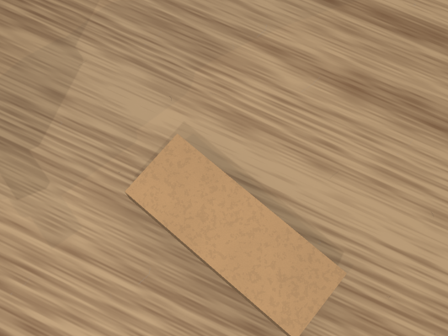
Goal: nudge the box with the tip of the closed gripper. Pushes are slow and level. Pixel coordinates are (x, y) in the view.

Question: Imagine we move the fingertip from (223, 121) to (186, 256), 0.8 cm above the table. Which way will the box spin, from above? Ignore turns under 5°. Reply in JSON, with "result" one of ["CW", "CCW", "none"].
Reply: {"result": "CCW"}
